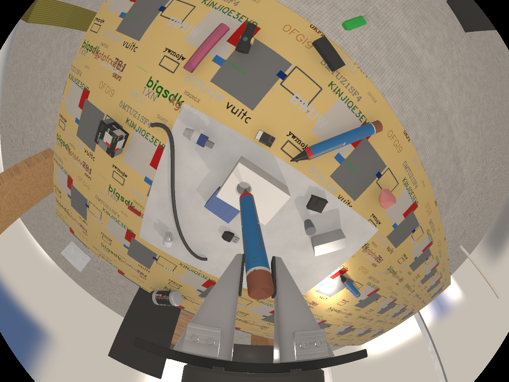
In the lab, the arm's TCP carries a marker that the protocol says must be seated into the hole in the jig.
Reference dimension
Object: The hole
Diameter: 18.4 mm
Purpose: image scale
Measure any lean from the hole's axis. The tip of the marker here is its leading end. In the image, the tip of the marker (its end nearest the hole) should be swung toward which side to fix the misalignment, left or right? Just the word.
right

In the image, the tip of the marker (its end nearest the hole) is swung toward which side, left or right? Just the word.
left

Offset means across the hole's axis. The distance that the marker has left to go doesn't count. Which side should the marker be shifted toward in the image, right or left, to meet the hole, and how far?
Left, 2.5 mm
